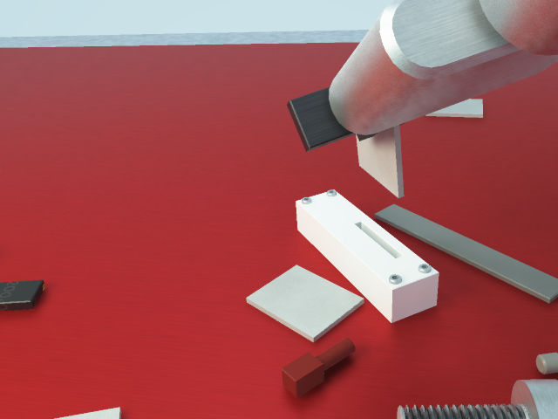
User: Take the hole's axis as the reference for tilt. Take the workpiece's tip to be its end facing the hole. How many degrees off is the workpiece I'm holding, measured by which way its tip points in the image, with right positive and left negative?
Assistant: 5°
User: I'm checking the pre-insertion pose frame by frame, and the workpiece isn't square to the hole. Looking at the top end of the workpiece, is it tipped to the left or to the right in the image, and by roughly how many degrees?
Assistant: To the left, about 5°
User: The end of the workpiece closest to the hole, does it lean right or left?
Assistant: It leans right.
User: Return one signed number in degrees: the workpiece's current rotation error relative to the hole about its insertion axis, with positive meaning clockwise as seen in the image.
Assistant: 3
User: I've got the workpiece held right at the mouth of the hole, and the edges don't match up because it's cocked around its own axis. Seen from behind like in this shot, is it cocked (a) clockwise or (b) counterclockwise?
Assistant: a
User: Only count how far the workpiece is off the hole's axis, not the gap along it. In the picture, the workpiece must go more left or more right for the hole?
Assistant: More left
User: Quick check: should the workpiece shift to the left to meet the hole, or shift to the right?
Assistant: It should shift to the left.
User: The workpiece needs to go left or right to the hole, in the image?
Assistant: Left
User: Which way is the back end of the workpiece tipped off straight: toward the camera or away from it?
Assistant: The back end is tipped toward the camera.
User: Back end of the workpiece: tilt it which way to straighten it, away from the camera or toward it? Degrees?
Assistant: Away from the camera, 6°
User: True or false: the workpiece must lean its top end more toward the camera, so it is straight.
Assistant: False
